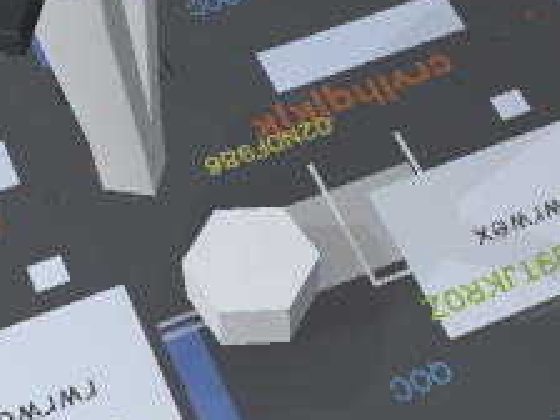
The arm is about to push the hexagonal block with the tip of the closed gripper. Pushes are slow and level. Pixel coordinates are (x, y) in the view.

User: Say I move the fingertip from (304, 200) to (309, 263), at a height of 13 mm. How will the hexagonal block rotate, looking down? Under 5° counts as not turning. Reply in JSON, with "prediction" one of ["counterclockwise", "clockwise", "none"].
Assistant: {"prediction": "clockwise"}
